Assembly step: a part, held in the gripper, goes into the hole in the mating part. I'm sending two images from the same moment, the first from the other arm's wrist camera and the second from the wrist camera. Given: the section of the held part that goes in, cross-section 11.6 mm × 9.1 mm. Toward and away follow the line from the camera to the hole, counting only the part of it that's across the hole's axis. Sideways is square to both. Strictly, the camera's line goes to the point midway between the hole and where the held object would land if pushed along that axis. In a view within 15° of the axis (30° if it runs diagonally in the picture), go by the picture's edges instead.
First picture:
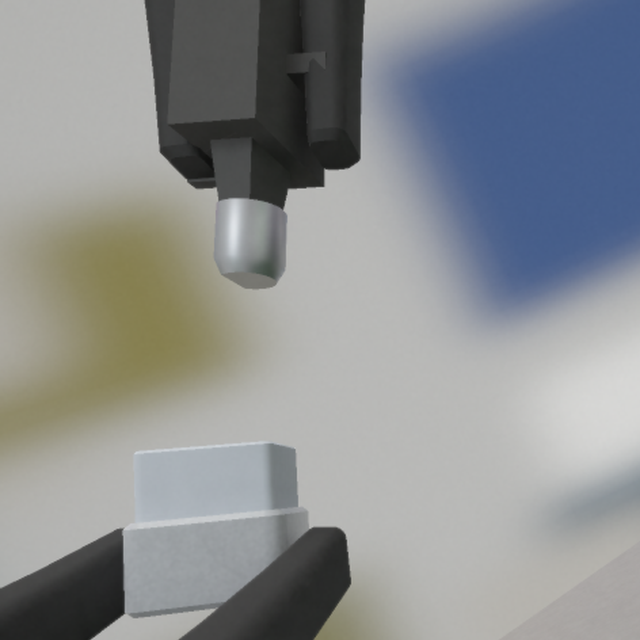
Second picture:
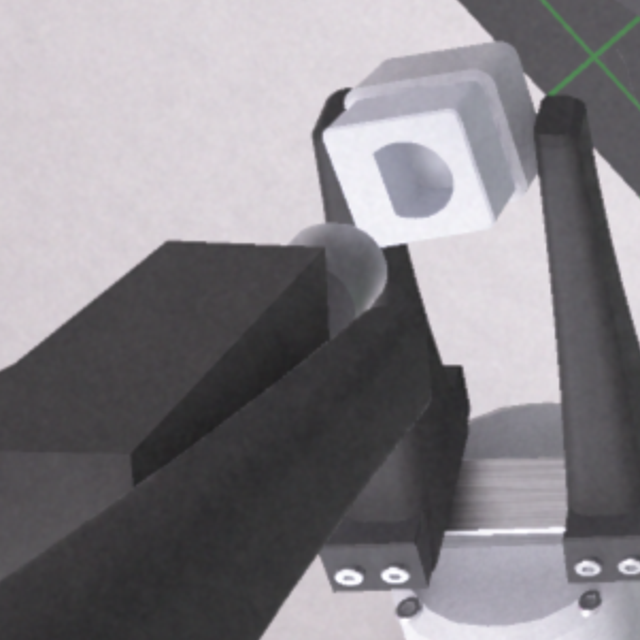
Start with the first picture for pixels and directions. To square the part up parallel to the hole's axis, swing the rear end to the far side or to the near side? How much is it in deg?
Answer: Near side, 3°
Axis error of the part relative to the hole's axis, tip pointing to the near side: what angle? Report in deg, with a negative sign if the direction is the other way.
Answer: 3
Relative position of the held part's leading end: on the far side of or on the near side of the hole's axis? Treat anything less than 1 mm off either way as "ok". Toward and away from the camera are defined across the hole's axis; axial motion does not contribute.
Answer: Far side
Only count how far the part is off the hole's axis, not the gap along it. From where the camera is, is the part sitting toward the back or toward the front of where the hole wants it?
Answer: back
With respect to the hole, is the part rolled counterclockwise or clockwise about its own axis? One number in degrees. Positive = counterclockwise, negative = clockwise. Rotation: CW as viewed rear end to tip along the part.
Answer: -15
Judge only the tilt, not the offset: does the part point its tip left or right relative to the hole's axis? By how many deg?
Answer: Left, 4°
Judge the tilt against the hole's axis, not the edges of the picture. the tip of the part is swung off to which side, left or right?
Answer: left
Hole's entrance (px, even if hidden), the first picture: (221, 449)
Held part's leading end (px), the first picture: (247, 280)
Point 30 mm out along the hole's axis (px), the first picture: (214, 268)
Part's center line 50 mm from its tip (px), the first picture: (258, 21)
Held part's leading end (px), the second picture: (343, 258)
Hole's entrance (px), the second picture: (409, 180)
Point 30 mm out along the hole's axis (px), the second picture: (314, 296)
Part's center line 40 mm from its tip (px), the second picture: (162, 461)
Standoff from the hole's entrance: 29 mm
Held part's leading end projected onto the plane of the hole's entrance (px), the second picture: (430, 152)
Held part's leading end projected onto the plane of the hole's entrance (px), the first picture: (255, 447)
